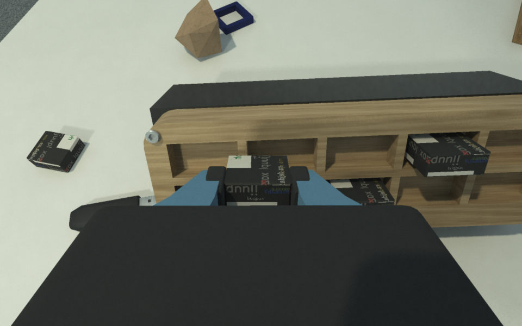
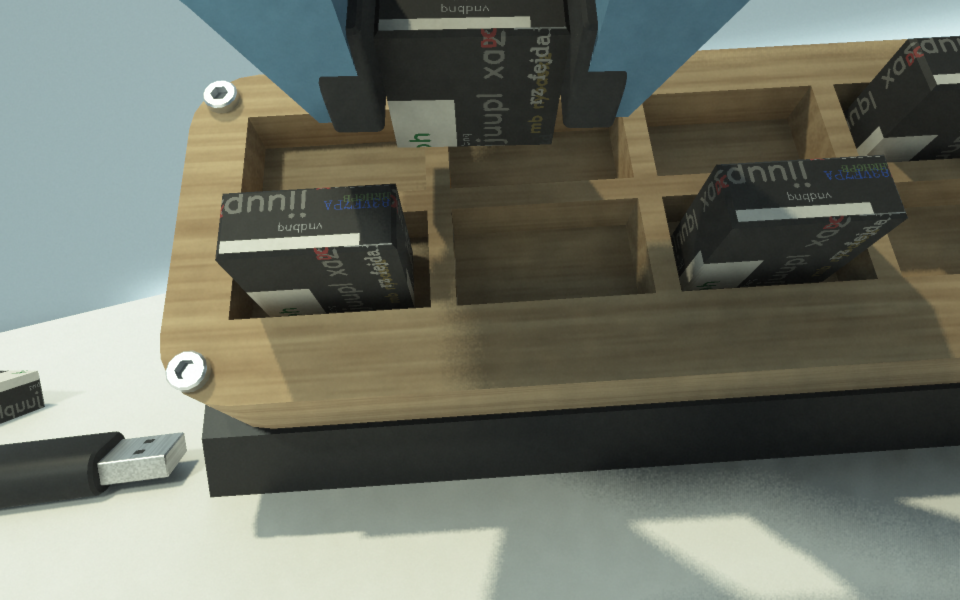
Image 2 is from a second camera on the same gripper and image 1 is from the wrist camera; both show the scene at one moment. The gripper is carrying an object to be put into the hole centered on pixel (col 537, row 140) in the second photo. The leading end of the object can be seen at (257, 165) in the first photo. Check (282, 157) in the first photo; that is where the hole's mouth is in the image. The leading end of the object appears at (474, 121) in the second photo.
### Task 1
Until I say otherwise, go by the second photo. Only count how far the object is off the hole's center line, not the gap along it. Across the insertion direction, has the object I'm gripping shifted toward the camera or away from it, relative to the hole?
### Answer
It has shifted toward the camera.

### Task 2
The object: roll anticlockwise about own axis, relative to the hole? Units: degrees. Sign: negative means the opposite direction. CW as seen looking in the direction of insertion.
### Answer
-2.6

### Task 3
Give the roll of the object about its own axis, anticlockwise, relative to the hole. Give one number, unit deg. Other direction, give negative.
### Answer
-2.6
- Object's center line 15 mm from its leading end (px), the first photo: (257, 183)
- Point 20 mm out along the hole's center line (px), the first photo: (285, 178)
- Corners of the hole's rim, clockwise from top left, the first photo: (246, 140), (317, 137), (316, 172), (248, 175)
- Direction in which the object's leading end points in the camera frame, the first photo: [-0.01, -0.46, 0.89]
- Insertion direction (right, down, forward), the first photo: [-0.01, -0.45, 0.89]
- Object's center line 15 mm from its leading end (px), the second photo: (472, 53)
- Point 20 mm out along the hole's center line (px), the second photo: (549, 55)
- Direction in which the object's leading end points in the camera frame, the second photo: [0.01, 0.37, 0.93]
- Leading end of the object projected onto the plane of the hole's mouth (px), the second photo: (474, 146)
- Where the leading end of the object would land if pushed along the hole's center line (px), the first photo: (257, 159)

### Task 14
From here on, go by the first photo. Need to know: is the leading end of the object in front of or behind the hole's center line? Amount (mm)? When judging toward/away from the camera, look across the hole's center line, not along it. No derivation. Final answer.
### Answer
0.0 mm
